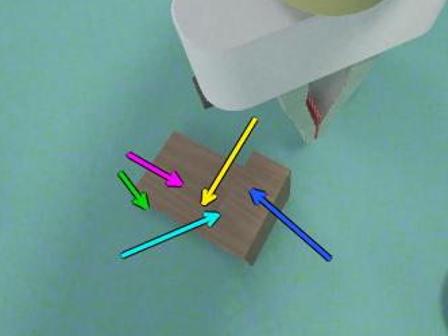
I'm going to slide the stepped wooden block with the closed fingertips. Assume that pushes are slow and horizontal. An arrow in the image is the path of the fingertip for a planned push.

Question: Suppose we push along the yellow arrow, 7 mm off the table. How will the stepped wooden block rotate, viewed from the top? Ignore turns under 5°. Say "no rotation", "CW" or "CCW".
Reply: CCW
